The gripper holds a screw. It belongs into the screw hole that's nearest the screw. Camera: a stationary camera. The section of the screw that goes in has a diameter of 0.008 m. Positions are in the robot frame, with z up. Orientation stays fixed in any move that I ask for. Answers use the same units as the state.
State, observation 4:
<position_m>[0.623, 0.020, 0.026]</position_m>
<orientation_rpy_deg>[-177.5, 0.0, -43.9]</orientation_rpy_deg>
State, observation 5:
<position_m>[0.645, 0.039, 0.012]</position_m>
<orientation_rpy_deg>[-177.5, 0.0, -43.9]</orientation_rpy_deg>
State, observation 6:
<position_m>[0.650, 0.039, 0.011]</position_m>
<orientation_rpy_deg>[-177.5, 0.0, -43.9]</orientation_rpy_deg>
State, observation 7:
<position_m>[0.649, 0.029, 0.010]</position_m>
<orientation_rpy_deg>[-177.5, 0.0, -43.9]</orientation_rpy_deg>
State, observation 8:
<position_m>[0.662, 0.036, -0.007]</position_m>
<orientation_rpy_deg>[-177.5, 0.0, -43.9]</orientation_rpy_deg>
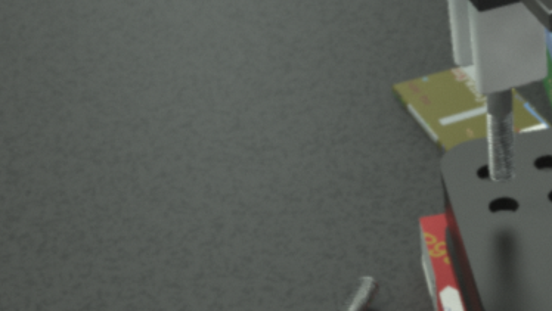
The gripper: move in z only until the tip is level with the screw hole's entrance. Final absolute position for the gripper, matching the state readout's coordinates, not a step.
[0.662, 0.036, -0.018]

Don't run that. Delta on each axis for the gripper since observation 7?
[0.013, 0.007, -0.017]
